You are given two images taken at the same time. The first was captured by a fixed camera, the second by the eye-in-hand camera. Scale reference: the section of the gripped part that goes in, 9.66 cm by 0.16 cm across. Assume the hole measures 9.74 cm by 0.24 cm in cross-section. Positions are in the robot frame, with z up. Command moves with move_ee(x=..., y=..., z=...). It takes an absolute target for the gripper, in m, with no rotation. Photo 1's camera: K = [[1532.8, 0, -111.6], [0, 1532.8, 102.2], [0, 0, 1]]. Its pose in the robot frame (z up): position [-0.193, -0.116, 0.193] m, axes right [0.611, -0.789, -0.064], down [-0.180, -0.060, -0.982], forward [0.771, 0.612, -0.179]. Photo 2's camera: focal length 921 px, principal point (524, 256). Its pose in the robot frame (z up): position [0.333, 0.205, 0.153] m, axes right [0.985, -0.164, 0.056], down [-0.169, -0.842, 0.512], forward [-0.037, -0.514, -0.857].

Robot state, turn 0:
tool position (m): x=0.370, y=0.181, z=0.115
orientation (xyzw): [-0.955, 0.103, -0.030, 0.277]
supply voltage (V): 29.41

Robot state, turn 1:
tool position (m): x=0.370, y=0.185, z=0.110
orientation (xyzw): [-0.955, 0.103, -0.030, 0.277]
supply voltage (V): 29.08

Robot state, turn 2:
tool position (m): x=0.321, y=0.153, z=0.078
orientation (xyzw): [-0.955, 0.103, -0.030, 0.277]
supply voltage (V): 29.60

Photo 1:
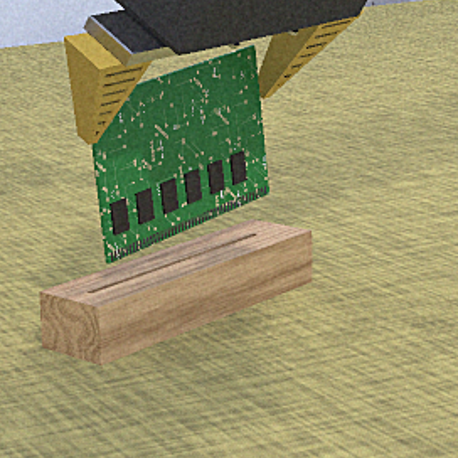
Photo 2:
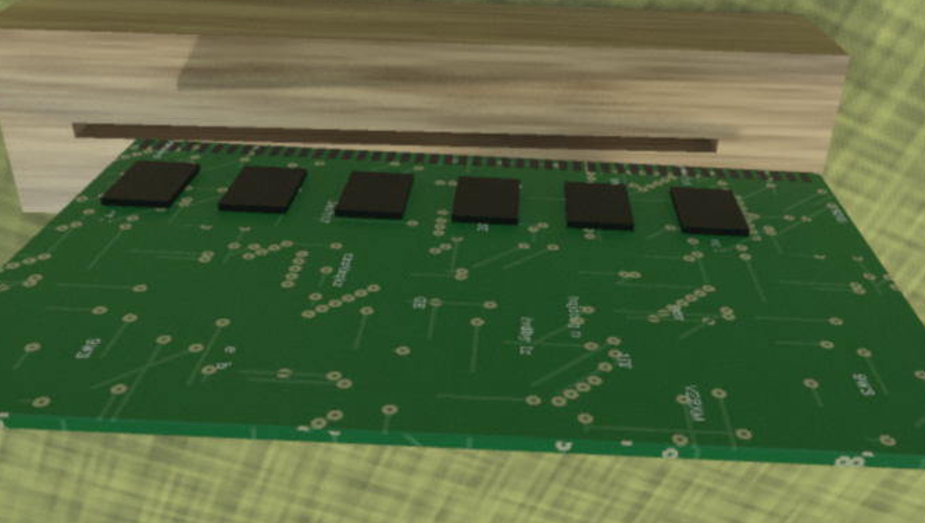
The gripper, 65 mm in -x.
move_ee(x=0.256, y=0.153, z=0.078)
